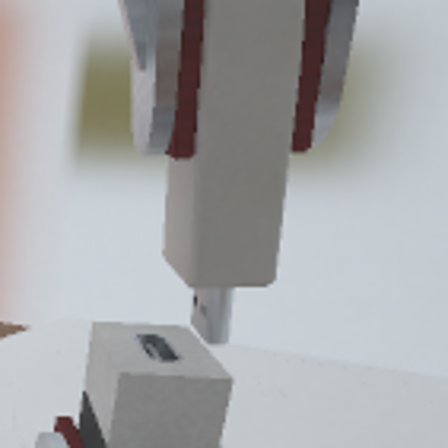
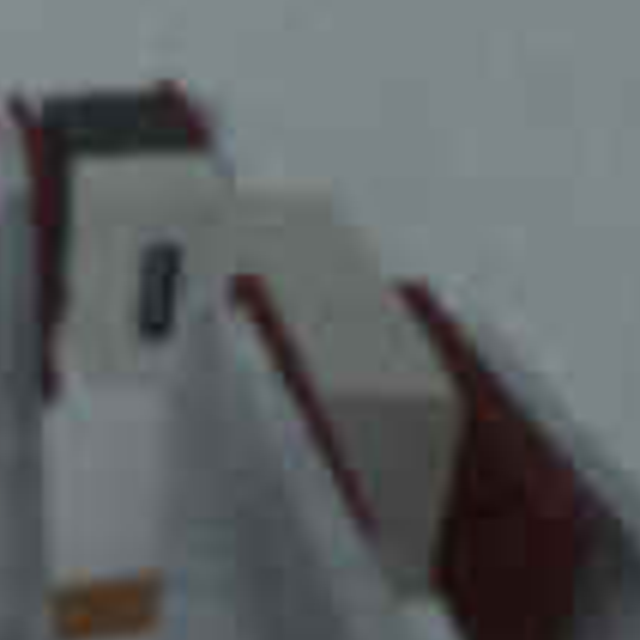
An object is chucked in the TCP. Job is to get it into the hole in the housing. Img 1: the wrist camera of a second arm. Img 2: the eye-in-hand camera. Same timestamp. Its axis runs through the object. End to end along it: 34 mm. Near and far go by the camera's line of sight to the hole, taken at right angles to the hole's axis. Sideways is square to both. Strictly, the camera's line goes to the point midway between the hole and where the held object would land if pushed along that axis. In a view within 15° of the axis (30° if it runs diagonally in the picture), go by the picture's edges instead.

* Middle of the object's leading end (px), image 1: [209, 334]
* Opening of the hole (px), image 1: [156, 347]
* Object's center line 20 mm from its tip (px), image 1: [225, 144]
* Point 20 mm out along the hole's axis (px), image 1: [190, 148]
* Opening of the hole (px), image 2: [158, 293]
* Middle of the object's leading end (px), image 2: [248, 235]
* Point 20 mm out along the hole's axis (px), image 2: [237, 435]
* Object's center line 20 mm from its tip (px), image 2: [313, 371]
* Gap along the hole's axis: 0.3 mm
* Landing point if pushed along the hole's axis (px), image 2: [247, 234]
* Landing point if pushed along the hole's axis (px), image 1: [208, 336]
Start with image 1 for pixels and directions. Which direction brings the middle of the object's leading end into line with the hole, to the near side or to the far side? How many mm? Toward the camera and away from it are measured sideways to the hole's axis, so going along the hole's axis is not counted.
6.5 mm to the near side
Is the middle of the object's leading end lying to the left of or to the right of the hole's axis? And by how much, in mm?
5.0 mm right
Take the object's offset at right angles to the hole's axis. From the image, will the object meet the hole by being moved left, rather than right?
Yes
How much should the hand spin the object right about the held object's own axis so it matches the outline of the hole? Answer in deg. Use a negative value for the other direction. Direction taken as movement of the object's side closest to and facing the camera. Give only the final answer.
2.0
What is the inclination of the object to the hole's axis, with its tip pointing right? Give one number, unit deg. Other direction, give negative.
5.8
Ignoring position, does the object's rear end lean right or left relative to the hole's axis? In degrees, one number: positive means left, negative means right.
5.8
